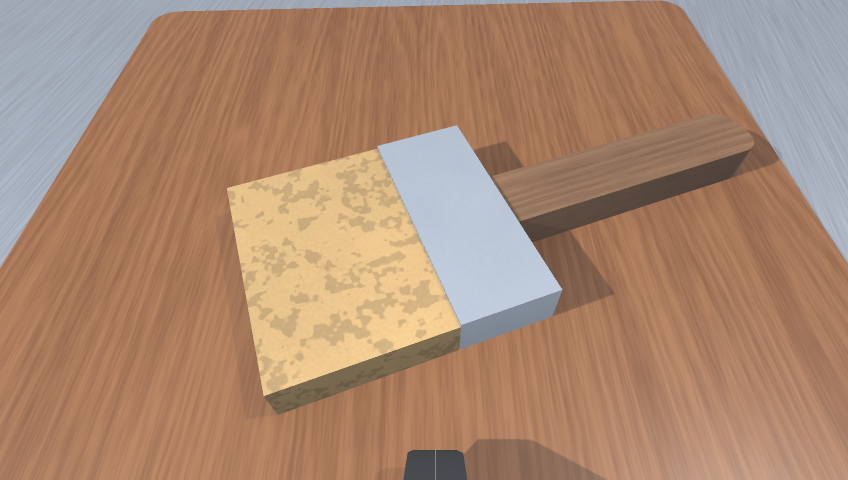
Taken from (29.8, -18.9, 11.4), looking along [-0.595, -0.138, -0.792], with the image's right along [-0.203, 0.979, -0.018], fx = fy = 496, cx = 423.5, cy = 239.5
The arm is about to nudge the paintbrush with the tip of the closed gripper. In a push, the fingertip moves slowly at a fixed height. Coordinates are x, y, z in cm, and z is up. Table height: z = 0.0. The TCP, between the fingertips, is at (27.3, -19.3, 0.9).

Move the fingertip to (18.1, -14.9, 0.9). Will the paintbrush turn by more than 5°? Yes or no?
Yes
